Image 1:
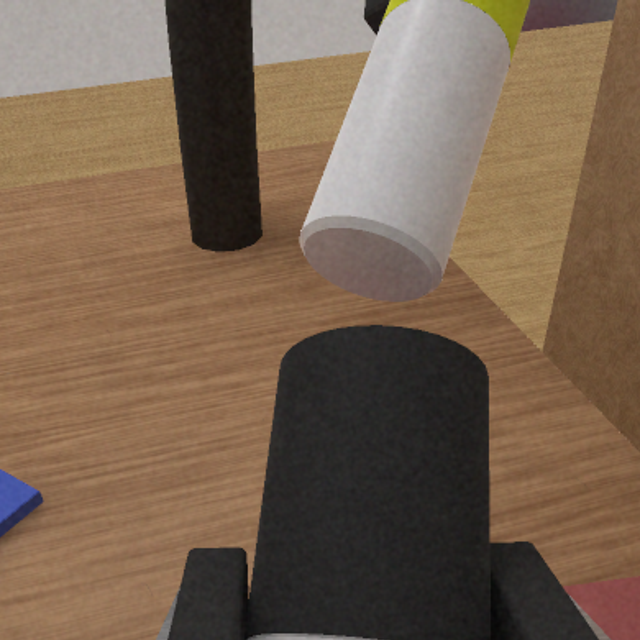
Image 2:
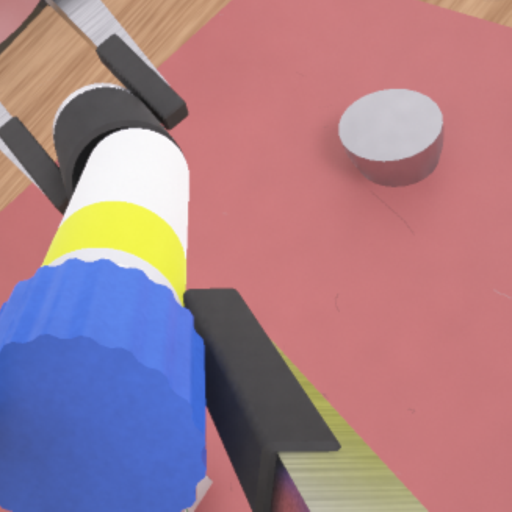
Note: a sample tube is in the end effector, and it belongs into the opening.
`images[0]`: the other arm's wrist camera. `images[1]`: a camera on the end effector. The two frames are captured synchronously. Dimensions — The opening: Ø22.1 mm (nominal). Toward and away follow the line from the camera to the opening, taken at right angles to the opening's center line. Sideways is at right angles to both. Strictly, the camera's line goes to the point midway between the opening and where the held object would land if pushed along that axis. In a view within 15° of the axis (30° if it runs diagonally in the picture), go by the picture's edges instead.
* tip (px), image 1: [366, 267]
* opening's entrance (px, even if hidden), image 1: [381, 379]
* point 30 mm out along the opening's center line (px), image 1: [393, 188]
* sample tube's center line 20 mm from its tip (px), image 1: [412, 137]
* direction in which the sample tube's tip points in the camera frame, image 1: [-0.33, 0.90, -0.28]
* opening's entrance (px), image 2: [126, 179]
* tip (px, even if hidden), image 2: [137, 175]
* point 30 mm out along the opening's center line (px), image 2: [158, 241]
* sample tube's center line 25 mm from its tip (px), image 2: [123, 233]
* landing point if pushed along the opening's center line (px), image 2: [125, 153]
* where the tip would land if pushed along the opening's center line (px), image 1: [359, 359]
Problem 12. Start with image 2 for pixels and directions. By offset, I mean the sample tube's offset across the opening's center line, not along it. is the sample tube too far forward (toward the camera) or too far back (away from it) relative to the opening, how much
too far forward, 5 mm
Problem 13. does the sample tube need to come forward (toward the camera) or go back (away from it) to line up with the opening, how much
back, 5 mm
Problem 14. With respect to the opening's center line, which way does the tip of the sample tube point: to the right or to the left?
right
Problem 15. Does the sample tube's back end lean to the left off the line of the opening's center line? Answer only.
yes
